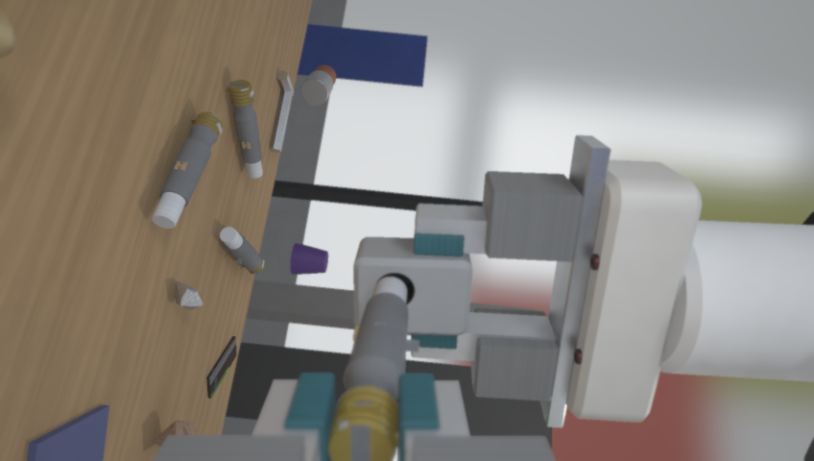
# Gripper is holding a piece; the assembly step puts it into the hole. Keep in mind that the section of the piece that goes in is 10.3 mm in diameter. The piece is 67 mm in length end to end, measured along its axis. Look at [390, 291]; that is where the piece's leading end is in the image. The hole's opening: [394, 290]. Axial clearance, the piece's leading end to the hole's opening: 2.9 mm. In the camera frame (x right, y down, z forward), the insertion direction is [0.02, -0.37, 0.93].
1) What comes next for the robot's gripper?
Move the piece 1.3 mm right and 1.3 mm farther from the camera. Then push it straight in.

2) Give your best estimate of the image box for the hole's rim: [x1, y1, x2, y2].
[376, 274, 413, 306]

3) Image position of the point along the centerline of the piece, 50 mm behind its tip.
[371, 394]

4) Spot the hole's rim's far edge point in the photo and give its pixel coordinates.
[393, 306]

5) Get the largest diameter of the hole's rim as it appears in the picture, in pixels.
37 px

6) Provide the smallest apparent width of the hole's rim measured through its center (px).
32 px

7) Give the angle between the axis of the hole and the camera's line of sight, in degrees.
29°

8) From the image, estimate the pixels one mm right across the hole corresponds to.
3.1

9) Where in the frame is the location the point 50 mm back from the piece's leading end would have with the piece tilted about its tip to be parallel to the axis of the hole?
[378, 400]

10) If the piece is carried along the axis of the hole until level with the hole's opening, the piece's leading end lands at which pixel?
[391, 286]

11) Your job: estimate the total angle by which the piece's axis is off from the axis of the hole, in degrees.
3°
